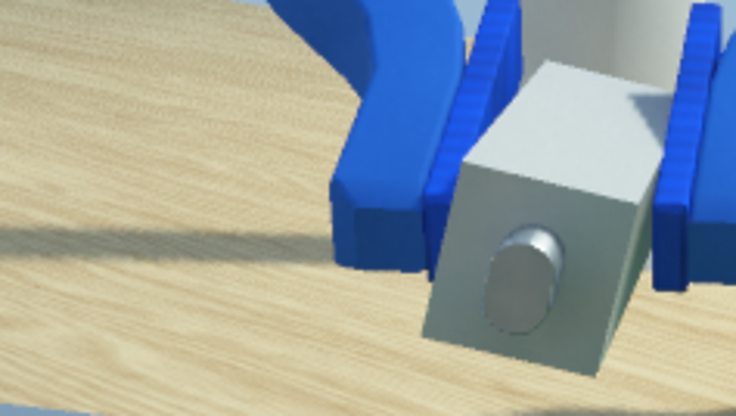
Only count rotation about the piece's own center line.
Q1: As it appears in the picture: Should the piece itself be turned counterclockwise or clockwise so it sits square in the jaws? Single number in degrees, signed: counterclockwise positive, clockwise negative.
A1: 12
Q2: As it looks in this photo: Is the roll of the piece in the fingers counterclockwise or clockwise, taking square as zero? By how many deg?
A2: 12 degrees clockwise
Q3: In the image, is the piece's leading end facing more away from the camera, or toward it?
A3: toward
